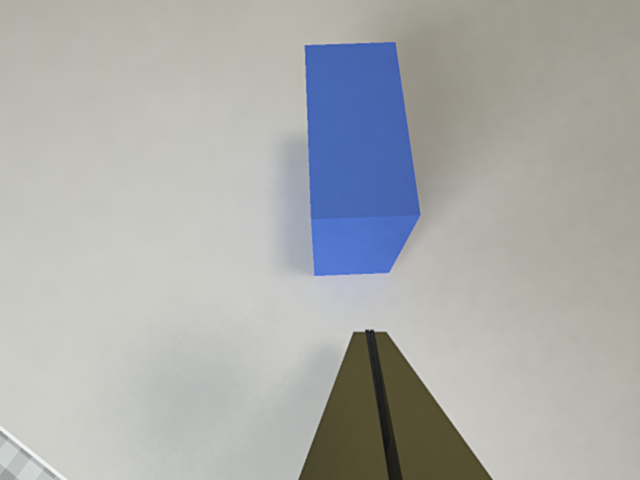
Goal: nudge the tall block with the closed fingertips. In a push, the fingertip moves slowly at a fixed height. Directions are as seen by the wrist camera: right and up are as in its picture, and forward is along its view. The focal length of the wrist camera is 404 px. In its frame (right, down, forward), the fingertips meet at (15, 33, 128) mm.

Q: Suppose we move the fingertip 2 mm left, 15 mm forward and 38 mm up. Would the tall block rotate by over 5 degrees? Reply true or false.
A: false
